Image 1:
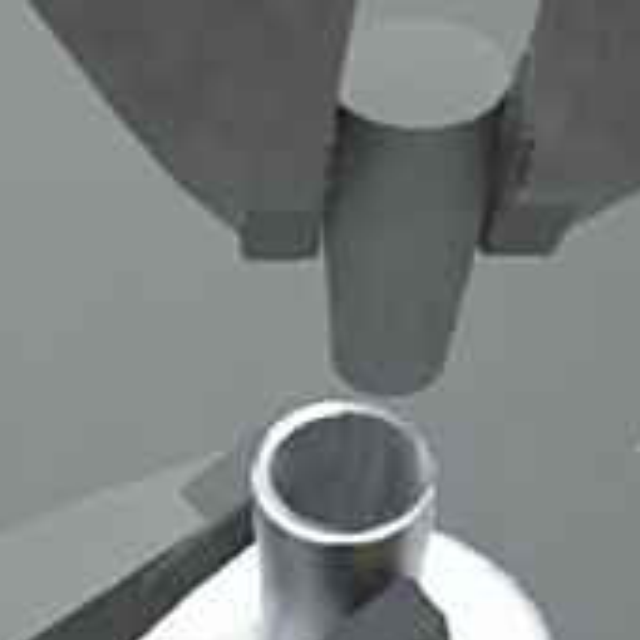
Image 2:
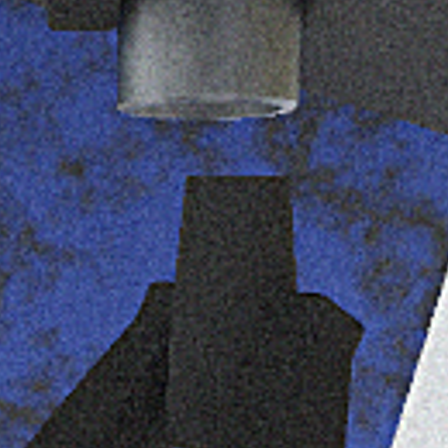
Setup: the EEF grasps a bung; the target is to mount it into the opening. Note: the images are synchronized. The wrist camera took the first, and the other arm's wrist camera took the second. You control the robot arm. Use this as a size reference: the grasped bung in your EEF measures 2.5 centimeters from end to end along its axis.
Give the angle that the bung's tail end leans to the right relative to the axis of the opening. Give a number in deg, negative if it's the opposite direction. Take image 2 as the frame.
0
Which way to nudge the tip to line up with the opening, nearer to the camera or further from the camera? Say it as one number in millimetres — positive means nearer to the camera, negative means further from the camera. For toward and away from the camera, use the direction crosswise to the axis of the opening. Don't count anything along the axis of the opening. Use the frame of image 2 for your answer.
8.0
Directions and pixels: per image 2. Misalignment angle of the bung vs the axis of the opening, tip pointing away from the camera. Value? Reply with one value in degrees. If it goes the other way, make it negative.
-3
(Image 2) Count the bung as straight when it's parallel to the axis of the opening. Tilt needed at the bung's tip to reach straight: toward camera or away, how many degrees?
Away, 3°
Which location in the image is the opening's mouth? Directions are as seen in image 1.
(343, 467)
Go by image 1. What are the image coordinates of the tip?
(388, 357)
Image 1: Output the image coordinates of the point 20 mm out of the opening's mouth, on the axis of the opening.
(348, 278)
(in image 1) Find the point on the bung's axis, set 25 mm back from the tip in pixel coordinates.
(416, 75)
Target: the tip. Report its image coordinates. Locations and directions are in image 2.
(237, 175)
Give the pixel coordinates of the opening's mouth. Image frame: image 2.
(206, 110)
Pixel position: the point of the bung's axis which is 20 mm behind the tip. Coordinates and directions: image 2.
(232, 387)
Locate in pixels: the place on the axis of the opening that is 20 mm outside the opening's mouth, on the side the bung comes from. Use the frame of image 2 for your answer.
(201, 340)
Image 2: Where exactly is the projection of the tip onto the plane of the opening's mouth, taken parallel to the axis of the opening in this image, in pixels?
(239, 119)
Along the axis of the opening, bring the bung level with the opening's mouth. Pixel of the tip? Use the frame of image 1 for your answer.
(385, 401)
